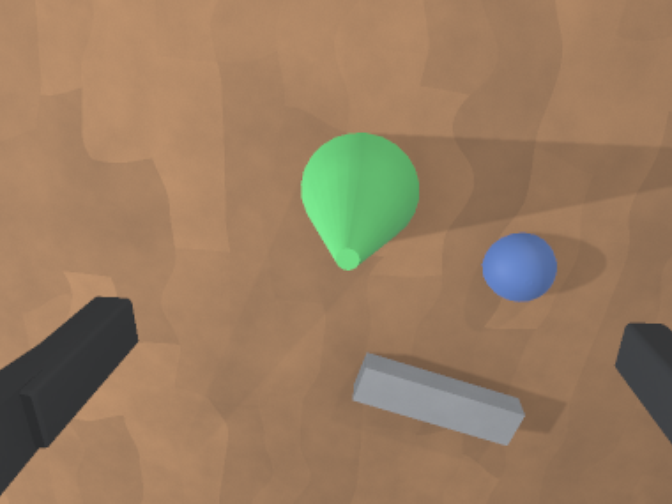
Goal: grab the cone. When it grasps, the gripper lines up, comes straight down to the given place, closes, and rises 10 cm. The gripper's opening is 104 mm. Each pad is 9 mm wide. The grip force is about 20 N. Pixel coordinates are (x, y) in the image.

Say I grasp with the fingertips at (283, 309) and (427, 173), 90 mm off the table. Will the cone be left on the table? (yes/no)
no
